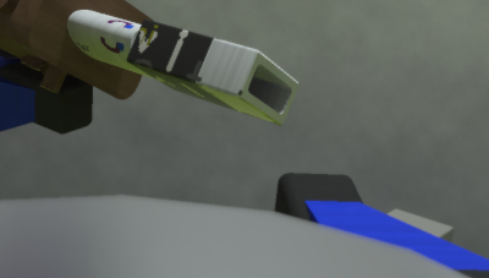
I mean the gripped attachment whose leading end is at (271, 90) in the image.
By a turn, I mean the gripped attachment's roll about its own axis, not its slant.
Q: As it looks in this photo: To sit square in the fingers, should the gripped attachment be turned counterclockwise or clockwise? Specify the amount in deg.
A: 31.4° counterclockwise
